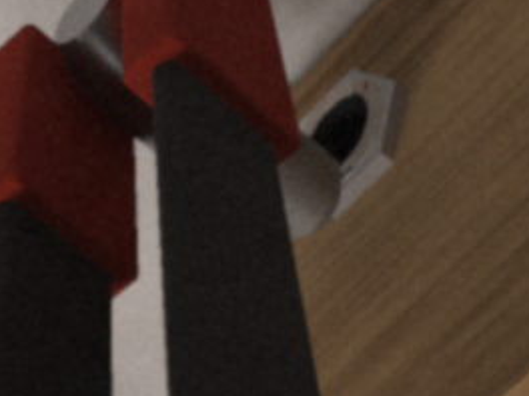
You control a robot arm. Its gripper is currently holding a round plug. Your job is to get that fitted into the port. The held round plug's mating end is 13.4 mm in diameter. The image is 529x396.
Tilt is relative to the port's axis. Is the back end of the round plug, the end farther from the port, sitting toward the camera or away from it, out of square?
Toward the camera
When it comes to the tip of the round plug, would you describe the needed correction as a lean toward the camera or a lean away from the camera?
Toward
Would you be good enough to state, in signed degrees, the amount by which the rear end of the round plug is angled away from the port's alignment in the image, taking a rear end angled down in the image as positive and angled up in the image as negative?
-6.0°
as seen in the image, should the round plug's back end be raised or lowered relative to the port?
it should be lowered.
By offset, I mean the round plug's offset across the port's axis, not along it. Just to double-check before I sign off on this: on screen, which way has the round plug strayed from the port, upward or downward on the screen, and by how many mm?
Downward, 10.0 mm
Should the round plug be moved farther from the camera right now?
Yes
